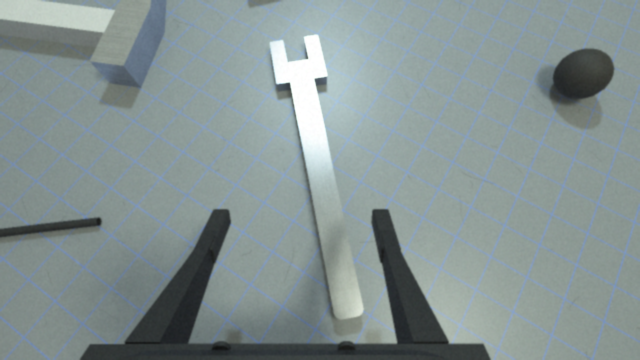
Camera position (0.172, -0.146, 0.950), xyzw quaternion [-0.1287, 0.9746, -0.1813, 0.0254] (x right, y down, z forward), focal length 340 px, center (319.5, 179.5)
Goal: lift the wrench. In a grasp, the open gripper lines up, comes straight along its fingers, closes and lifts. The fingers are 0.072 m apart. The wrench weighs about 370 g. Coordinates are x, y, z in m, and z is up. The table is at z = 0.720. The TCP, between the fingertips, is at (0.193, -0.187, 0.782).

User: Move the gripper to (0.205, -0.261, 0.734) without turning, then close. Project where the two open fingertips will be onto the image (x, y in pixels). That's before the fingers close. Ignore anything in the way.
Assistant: (268, 133) and (368, 133)

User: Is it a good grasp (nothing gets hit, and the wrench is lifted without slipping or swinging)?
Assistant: No.

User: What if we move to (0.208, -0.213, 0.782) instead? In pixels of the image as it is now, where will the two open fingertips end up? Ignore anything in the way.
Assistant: (222, 165) and (355, 165)

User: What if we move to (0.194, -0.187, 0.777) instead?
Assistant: (231, 218) and (368, 218)

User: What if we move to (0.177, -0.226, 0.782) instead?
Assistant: (284, 157) and (416, 156)

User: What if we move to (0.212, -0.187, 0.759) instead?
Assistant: (209, 218) and (334, 218)

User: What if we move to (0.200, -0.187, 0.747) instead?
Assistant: (234, 228) and (353, 228)

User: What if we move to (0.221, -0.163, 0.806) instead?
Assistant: (135, 238) and (304, 237)

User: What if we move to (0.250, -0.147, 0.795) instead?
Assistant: (73, 261) and (233, 260)

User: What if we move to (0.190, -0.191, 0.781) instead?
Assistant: (240, 212) and (379, 211)
